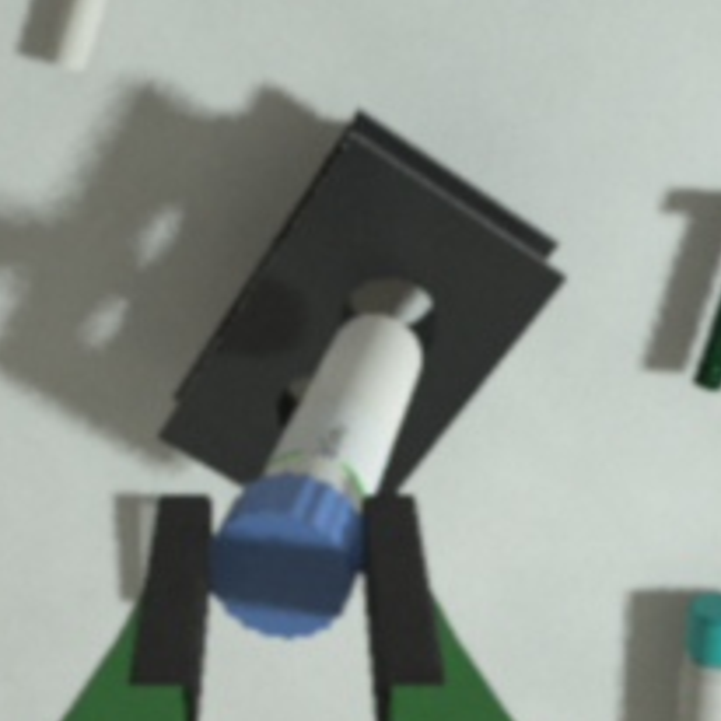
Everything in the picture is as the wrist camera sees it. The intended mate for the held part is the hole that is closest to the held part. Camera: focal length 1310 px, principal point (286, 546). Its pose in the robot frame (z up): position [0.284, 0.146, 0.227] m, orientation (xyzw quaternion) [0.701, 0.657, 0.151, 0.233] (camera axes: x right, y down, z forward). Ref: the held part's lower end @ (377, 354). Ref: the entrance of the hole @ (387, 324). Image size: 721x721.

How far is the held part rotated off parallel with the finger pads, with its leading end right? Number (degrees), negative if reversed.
13
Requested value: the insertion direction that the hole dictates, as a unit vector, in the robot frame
[0.00, 0.00, -1.00]
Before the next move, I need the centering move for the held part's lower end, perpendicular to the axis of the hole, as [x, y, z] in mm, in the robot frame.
[0.1, 1.3, 0.0]
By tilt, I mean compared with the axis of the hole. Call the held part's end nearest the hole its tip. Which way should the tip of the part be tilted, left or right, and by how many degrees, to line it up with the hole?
Left, 8 degrees
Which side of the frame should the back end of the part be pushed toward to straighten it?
Right
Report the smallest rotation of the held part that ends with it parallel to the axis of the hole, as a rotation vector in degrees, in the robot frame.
[-8, 1, 0]
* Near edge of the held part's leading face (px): (380, 317)
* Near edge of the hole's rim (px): (391, 278)
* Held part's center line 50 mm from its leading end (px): (306, 511)
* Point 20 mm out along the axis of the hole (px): (384, 375)
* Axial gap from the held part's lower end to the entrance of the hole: 12.2 mm
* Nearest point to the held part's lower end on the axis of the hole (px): (385, 354)
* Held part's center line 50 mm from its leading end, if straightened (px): (362, 520)
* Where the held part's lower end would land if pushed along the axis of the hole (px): (379, 324)
